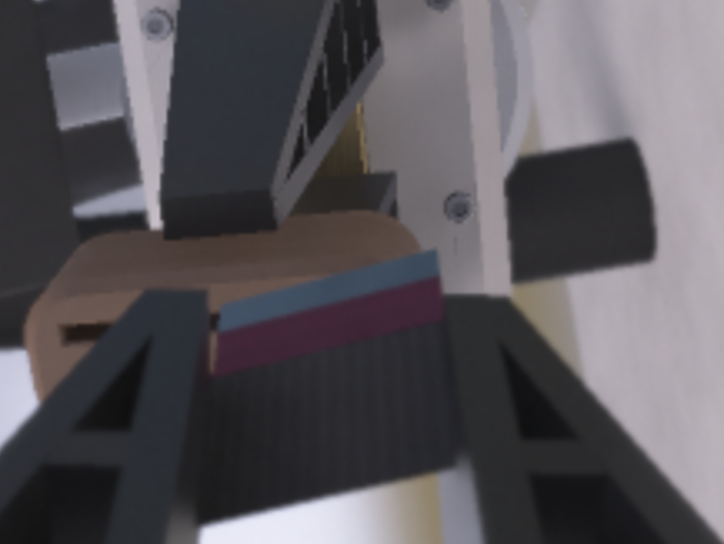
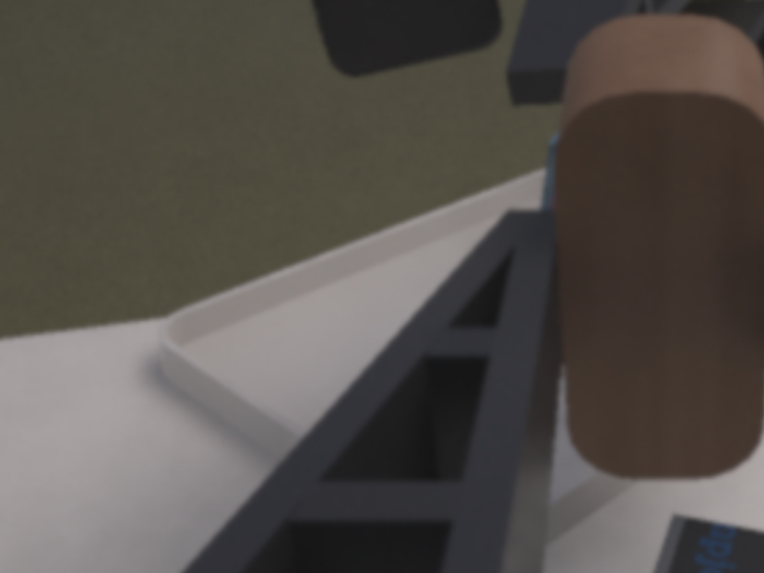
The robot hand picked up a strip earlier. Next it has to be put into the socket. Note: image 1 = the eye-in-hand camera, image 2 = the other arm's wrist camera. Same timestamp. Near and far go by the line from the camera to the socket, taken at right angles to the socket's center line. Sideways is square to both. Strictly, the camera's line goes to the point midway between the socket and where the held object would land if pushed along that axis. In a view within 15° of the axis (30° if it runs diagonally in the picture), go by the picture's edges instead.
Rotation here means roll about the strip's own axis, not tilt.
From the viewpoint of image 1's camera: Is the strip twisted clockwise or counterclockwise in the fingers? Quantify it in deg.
counterclockwise, 18 degrees
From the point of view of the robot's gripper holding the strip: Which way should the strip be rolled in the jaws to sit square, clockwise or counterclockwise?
clockwise
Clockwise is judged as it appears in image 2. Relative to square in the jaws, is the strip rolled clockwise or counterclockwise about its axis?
clockwise
